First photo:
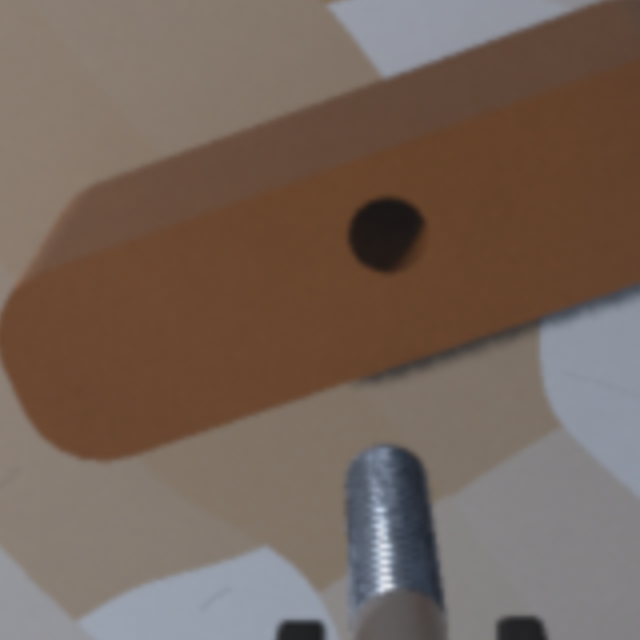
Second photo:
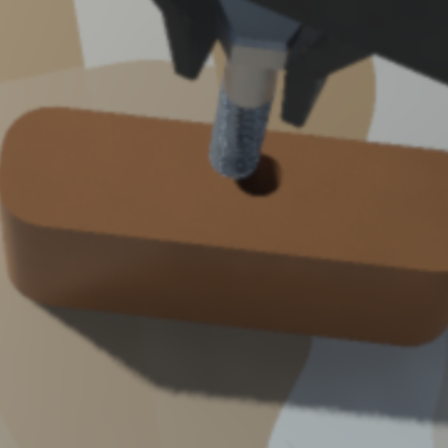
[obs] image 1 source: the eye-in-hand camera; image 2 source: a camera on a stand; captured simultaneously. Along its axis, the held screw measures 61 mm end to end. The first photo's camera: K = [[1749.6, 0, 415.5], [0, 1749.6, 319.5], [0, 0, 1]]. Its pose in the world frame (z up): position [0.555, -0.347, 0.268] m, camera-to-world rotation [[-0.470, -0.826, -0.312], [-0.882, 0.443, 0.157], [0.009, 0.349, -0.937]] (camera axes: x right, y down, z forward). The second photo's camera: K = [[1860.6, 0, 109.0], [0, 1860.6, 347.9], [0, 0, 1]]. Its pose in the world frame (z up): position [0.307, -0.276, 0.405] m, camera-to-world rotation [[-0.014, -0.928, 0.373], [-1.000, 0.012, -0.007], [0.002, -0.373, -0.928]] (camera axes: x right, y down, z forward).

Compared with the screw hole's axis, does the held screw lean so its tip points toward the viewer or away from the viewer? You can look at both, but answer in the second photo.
away
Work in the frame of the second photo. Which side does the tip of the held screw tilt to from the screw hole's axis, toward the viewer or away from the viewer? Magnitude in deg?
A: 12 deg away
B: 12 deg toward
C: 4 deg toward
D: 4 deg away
D
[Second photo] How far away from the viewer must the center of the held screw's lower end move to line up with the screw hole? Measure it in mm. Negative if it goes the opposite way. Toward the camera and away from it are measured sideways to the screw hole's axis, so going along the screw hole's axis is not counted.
16.8
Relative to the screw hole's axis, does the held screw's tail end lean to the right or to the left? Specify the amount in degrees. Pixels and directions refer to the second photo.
right, 2 deg
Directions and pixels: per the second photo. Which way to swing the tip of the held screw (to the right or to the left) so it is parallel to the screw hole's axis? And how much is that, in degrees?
right, 2 deg
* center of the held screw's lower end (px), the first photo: [386, 479]
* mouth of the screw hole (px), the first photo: [388, 235]
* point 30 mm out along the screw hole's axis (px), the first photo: [386, 312]
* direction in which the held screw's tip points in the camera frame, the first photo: [-0.06, -0.39, 0.92]
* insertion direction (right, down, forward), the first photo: [-0.01, -0.35, 0.94]
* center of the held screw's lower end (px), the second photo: [233, 156]
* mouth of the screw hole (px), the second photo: [258, 174]
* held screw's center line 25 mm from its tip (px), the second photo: [245, 100]
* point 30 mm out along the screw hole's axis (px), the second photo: [269, 107]
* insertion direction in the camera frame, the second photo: [0.00, 0.37, 0.93]
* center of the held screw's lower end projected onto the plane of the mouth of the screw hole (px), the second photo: [222, 240]
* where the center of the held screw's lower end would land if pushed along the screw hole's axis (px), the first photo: [388, 358]
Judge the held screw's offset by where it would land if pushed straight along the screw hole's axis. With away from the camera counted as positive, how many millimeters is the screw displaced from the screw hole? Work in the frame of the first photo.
17.7 mm
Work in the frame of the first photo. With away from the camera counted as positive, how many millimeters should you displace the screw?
-17.7 mm
